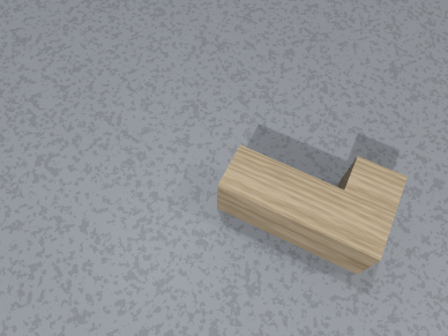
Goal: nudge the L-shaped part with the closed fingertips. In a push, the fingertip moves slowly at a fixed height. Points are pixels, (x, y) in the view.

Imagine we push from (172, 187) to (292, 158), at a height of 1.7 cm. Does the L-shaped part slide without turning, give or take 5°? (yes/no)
no
